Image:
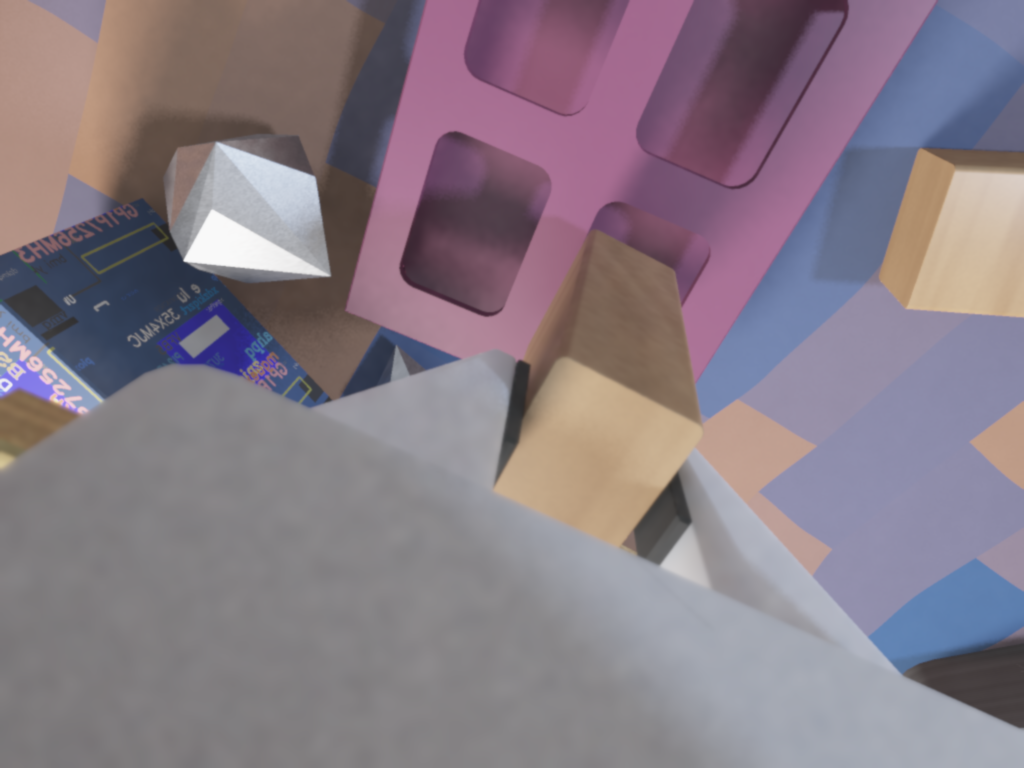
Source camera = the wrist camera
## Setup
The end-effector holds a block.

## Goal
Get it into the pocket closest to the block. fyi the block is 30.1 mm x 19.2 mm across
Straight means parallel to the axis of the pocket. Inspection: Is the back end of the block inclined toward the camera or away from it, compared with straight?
The back end is inclined 4° toward the camera.

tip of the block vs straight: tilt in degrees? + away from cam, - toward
+4°

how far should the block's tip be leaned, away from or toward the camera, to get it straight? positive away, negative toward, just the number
-4°

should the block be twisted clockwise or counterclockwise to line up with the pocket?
counterclockwise

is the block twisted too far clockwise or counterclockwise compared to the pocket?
clockwise

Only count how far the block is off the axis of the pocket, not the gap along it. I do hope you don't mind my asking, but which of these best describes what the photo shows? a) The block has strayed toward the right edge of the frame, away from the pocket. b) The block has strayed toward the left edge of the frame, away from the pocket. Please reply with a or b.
b

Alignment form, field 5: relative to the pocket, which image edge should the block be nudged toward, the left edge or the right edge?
Right edge
